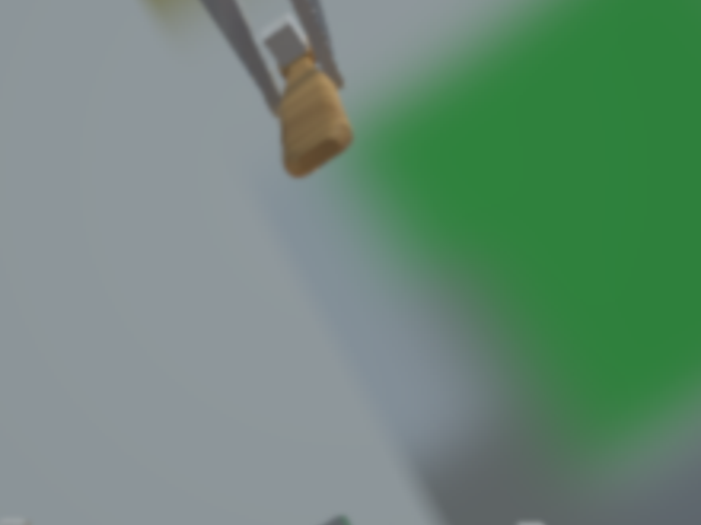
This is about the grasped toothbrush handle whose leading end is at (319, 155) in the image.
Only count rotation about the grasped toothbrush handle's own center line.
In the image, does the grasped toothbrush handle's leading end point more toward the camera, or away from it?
Toward

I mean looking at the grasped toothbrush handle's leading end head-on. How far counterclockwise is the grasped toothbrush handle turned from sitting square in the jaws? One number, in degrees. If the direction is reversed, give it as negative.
10

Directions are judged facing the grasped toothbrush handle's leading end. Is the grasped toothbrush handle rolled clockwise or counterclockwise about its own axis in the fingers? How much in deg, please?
10 degrees counterclockwise

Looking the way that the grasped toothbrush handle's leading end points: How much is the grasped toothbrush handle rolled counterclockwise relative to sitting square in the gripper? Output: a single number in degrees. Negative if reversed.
-10

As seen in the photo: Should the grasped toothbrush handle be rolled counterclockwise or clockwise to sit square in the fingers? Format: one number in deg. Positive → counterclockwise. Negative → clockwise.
-10
